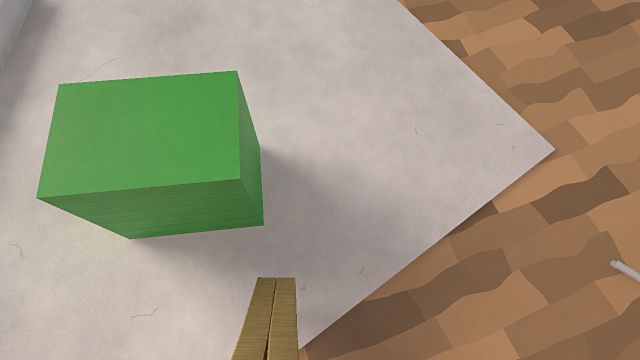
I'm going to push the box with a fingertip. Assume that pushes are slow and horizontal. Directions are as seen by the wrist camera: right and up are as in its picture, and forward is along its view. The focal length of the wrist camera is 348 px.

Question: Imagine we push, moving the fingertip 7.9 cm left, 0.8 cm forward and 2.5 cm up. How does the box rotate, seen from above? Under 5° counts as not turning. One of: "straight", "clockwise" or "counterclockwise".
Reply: clockwise
